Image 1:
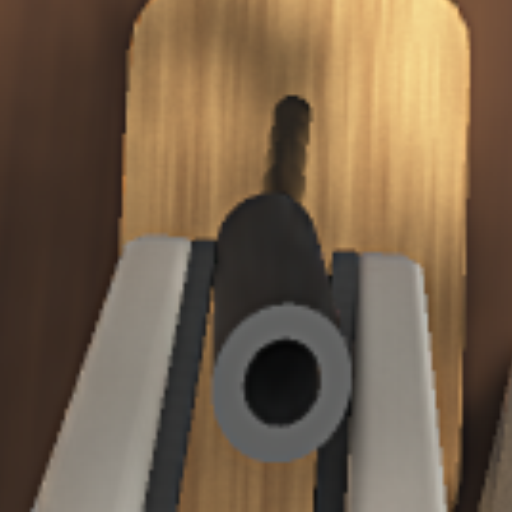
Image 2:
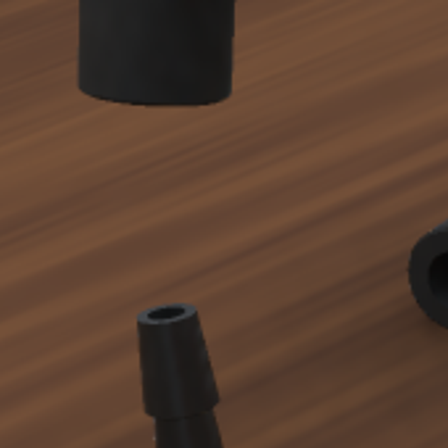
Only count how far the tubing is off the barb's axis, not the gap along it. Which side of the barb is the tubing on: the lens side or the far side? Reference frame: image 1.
the lens side
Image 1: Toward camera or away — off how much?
3.1 mm toward the camera.
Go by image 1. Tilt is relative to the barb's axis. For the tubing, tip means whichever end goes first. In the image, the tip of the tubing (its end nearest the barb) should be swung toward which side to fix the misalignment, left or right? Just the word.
right
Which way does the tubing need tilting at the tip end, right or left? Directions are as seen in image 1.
Right
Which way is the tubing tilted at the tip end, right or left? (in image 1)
Left
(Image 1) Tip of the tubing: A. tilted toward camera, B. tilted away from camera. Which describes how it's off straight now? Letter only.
B
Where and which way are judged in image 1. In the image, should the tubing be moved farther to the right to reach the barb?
Yes
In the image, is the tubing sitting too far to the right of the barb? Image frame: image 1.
No
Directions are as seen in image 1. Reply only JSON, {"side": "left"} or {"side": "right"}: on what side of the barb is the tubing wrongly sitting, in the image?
{"side": "left"}
